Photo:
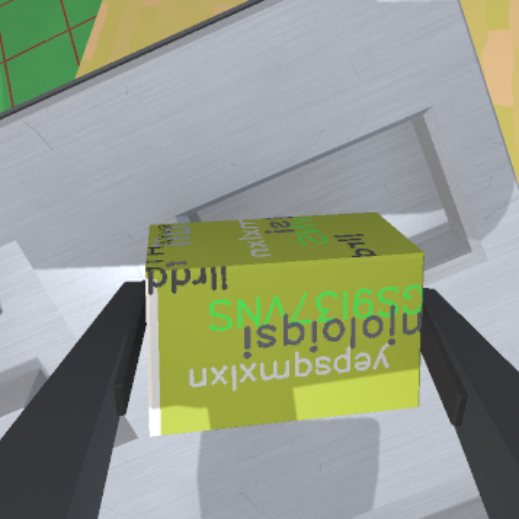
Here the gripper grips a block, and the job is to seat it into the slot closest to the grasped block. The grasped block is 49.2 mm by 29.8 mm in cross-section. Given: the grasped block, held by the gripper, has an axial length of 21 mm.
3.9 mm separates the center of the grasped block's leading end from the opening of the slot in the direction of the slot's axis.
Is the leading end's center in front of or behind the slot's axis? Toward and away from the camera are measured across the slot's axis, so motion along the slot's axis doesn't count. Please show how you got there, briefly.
Leading end at (265, 283), slot at (335, 238)
Gap along the axis ≈ 3.9 mm
Pushed straight in, it lands at (263, 272)
Its miss has a component of 9.8 px away from the viewer
Scale that way ≈ 3.93 px/mm
Offset = 9.8 / 3.93 = 2.5 mm
=> Behind

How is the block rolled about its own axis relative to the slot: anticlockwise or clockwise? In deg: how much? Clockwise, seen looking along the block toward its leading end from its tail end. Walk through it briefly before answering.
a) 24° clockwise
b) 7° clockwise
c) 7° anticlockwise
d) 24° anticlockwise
Across its leading end, its midline runs from (154, 291) to (371, 275)
Matched to the slot, that would run from (165, 334) to (362, 233)
So it's rolled about 24° clockwise
=> a

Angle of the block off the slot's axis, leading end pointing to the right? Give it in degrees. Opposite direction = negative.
-7
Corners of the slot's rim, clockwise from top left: (186, 220), (427, 117), (477, 256), (252, 348)
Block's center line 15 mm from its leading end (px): (282, 325)
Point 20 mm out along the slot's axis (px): (365, 299)
